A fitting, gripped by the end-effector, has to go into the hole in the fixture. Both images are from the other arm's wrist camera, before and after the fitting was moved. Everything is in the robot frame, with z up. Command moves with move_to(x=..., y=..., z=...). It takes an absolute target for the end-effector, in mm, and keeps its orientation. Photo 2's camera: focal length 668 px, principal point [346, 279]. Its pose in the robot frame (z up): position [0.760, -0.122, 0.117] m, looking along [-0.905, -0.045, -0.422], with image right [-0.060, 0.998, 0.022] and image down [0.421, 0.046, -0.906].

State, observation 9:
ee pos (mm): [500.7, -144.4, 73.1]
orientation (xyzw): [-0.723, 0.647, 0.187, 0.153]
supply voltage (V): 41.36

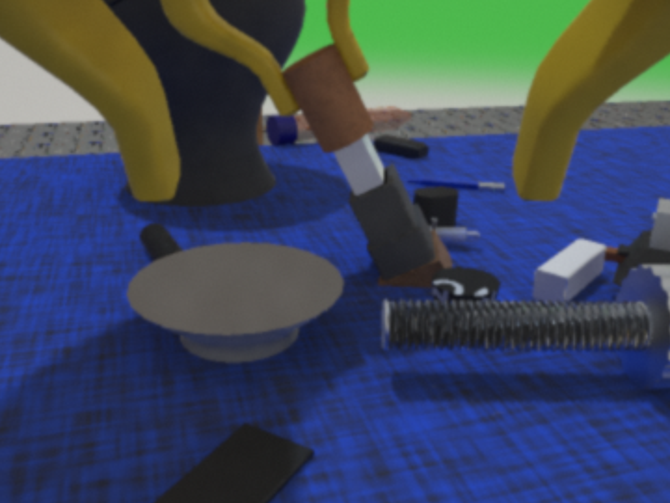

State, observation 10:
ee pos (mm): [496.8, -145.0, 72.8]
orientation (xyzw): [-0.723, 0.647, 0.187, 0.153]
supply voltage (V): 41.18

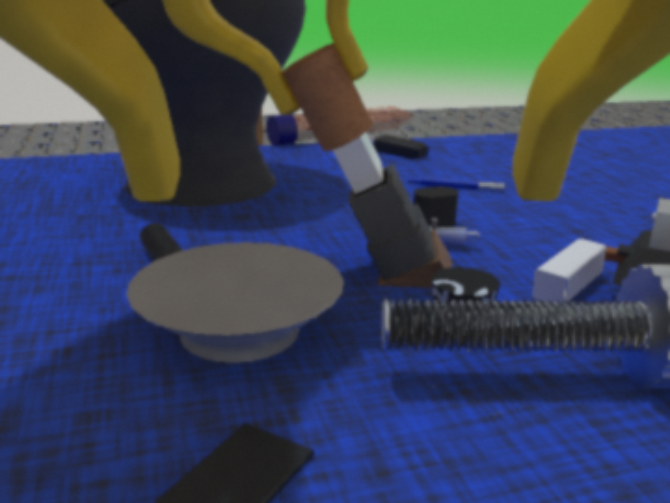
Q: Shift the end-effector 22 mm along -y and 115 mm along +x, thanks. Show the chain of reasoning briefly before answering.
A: Now at [496.8, -145.0, 72.8]
Move by [115.0, -22.0, 0.0]
x: 496.8 + 115.0 = 611.8
y: -145.0 - 22.0 = -167.0
z: 72.8 + 0.0 = 72.8
So: move_to(x=611.8, y=-167.0, z=72.8)
